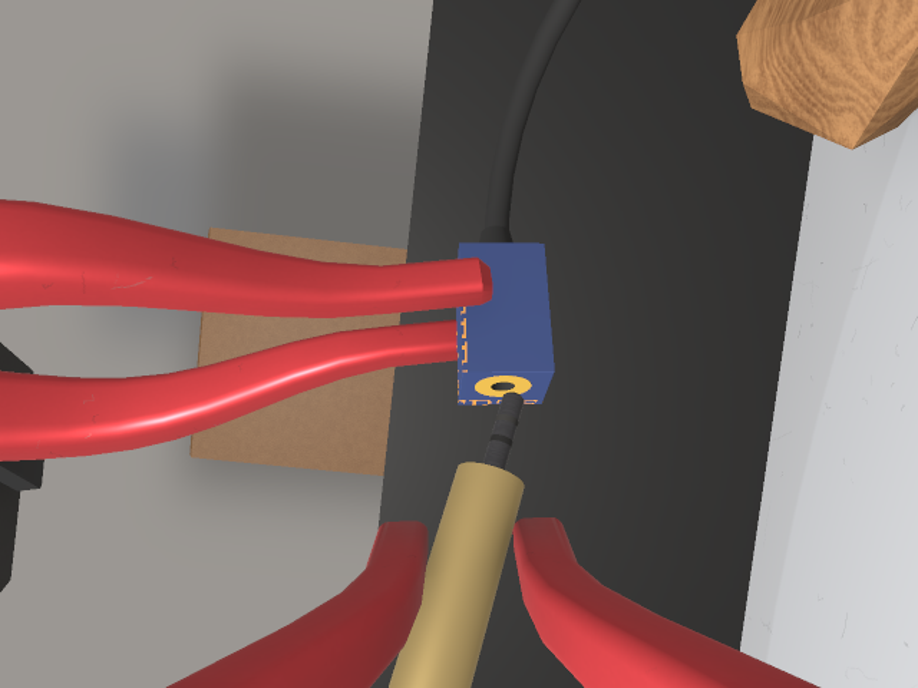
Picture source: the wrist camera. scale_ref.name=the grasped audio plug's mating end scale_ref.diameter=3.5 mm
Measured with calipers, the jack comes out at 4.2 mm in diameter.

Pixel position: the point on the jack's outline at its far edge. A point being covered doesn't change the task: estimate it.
(503, 390)
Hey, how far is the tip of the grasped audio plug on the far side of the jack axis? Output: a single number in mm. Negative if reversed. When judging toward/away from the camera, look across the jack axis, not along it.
-8.7
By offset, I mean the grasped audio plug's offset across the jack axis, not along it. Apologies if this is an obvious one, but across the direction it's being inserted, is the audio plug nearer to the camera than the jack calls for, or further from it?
nearer
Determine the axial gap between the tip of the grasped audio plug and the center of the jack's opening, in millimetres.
5.1 mm
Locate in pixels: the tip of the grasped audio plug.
(514, 395)
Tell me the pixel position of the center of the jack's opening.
(503, 386)
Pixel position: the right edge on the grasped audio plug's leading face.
(522, 397)
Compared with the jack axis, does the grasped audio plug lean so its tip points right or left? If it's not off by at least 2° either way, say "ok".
right
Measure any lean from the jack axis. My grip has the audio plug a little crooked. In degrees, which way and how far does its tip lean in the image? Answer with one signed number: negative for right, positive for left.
-18°
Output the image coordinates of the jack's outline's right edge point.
(515, 385)
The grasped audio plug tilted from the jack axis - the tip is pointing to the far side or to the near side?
far side
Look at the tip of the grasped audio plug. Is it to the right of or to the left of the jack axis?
right
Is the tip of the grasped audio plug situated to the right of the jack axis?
yes
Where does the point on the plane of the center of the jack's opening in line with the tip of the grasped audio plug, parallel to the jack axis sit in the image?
(512, 365)
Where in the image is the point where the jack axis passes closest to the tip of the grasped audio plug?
(504, 414)
